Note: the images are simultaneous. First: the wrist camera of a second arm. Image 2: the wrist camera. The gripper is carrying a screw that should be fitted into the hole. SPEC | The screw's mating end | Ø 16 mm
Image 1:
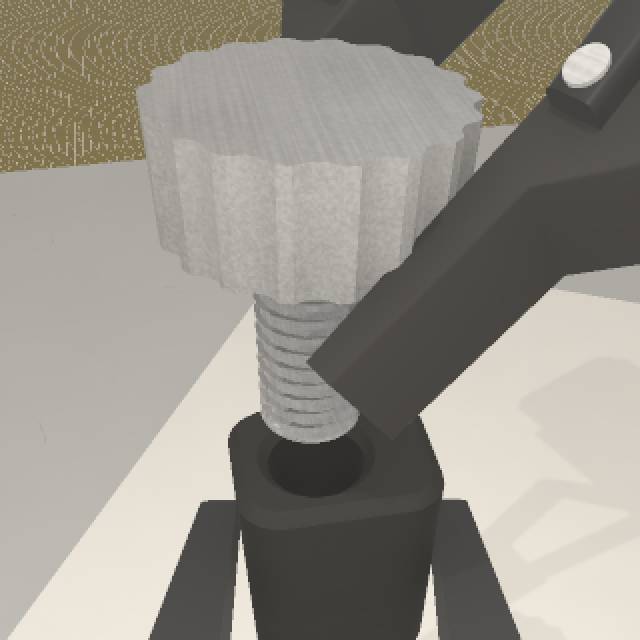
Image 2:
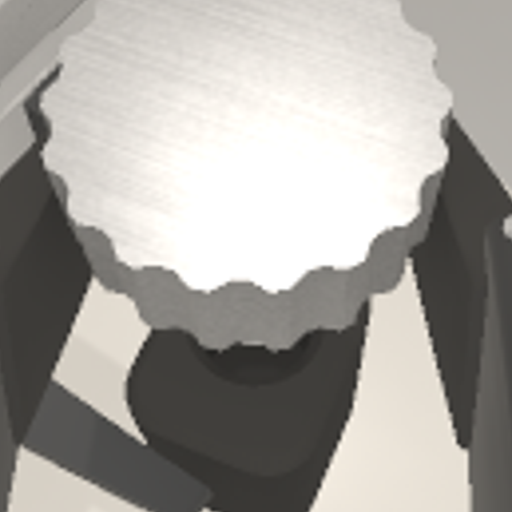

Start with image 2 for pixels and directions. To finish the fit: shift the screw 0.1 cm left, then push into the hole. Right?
No. Tilt the screw's rear end 2° away from the camera, pivoting on its leading end. Then make that move, and push it straight in.
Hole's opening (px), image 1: (316, 454)
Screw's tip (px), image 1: (310, 412)
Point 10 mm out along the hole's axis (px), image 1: (314, 408)
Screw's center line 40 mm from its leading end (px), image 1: (311, 145)
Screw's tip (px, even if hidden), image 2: (259, 293)
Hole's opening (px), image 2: (255, 320)
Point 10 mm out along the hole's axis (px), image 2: (252, 291)
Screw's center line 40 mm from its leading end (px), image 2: (247, 131)
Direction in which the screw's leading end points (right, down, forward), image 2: [0.00, 0.58, 0.81]
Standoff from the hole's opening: 0.9 cm
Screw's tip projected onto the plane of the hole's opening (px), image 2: (261, 318)
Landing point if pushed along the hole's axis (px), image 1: (311, 451)

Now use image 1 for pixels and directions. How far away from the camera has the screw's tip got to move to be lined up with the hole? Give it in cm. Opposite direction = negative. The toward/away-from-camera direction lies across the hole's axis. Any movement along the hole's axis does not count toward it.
-0.1

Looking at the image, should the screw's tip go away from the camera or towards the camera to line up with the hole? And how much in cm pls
Towards, 0.1 cm
